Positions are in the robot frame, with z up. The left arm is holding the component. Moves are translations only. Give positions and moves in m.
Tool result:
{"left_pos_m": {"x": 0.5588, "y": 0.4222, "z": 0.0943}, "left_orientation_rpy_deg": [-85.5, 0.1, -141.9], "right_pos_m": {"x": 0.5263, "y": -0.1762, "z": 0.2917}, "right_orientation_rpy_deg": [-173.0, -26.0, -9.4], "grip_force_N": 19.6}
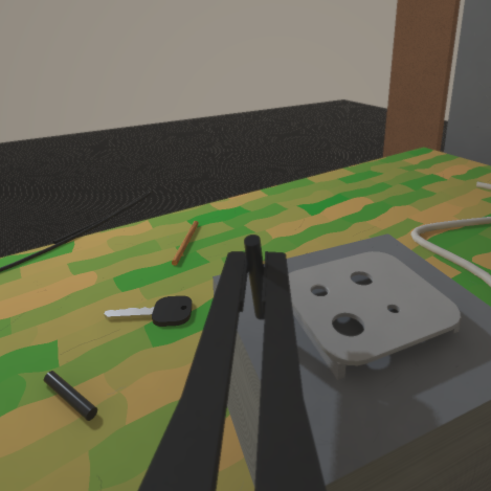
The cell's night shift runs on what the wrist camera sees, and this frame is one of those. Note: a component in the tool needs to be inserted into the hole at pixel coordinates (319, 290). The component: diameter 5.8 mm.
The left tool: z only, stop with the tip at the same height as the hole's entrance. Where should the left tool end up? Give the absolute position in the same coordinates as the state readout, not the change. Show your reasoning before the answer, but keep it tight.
Now at {"x": 0.5588, "y": 0.4222, "z": 0.0943}
Move by {"x": 0.0000, "y": 0.0000, "z": -0.0008}
x: 0.5588 + 0.0000 = 0.5588
y: 0.4222 + 0.0000 = 0.4222
z: 0.0943 - 0.0008 = 0.0935
=> {"x": 0.5588, "y": 0.4222, "z": 0.0935}

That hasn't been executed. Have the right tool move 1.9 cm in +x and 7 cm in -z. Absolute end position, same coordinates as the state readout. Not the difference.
{"x": 0.5453, "y": -0.1762, "z": 0.2217}
